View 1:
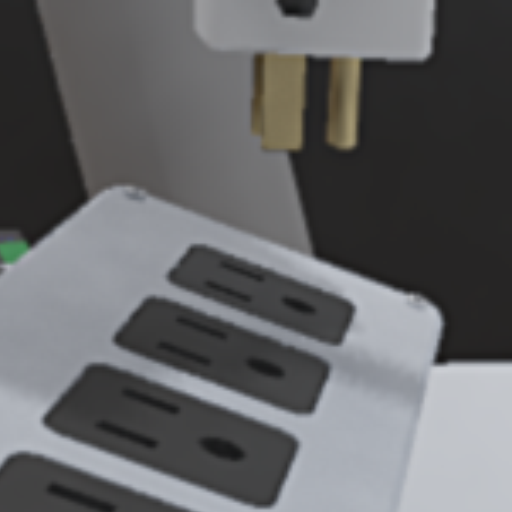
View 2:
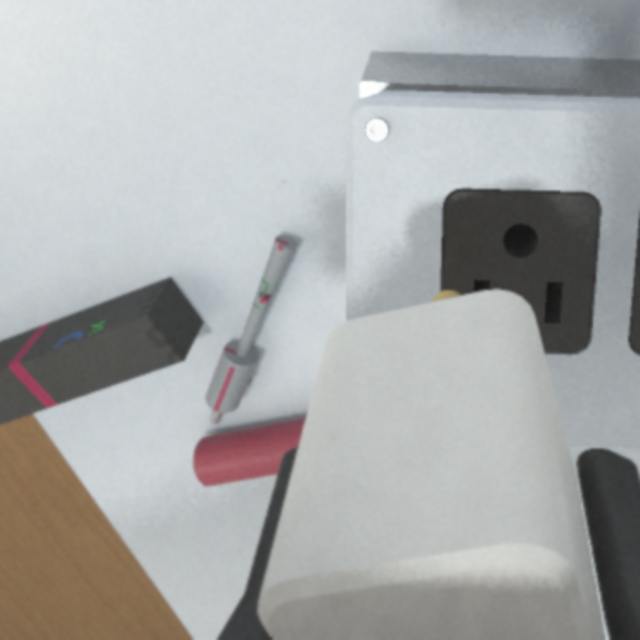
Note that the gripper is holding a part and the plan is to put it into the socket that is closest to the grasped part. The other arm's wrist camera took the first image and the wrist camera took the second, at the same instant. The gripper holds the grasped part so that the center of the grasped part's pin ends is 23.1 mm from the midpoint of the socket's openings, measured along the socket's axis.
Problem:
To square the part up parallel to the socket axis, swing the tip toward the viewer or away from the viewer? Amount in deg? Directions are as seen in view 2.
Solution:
Away, 16.4°
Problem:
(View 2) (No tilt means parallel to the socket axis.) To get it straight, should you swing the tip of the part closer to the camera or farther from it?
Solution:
farther
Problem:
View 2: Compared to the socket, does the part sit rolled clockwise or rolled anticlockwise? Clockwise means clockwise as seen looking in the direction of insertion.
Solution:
Anticlockwise
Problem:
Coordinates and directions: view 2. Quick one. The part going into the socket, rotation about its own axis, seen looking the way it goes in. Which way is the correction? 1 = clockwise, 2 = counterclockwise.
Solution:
1
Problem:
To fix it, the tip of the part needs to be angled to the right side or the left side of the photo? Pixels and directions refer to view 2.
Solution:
It needs to be angled to the left side.
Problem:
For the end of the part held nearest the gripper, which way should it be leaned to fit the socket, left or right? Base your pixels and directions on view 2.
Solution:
right
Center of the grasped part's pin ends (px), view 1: [306, 143]
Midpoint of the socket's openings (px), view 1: [264, 292]
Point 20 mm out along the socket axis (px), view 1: [306, 180]
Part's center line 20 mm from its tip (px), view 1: [311, 21]
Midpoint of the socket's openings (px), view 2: [518, 273]
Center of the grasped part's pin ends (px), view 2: [459, 335]
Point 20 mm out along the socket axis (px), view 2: [532, 311]
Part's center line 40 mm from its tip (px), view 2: [459, 602]
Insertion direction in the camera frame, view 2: [-0.01, -0.21, 0.98]
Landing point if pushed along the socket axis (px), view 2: [456, 287]
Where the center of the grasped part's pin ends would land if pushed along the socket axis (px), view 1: [260, 270]
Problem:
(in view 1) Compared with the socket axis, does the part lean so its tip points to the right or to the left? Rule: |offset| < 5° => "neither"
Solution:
Right
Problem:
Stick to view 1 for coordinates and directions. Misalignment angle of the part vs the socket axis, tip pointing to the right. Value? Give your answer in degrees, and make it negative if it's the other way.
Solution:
+16.9
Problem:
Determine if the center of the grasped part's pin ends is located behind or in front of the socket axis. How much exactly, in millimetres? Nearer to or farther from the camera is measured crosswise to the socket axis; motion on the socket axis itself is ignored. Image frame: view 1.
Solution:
Behind, 11 mm
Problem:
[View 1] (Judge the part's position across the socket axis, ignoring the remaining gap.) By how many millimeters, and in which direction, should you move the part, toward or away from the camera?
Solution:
11 mm toward the camera
